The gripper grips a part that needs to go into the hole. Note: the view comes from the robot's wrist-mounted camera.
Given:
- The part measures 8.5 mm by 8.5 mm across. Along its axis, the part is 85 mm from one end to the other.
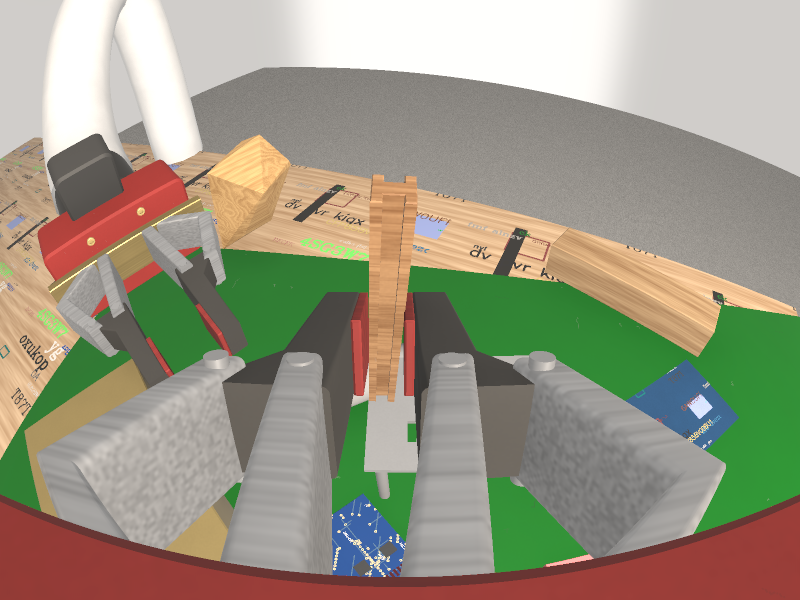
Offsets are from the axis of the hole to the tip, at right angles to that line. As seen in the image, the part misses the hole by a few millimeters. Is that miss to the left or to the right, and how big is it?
To the left, 13.5 mm

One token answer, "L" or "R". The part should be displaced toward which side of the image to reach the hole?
R

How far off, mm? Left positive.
13.5 mm

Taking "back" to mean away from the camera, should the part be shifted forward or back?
forward

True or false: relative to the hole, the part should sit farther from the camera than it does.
False

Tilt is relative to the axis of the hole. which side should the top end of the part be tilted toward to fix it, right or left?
left

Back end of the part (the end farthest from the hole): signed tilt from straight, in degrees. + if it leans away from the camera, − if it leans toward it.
-9°
